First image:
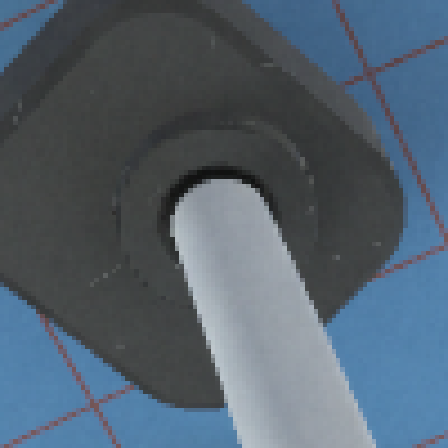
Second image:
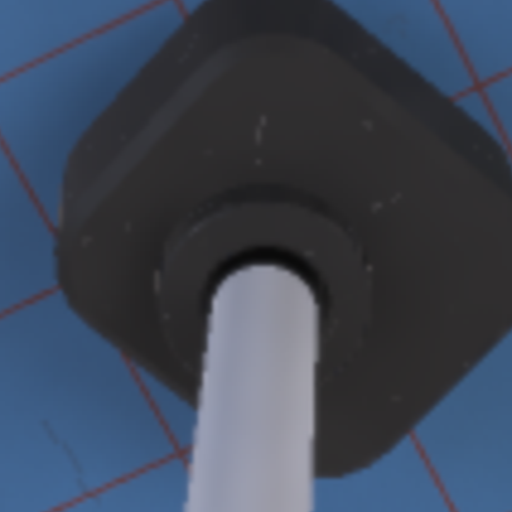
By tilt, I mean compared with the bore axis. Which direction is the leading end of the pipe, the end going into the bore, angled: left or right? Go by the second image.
right
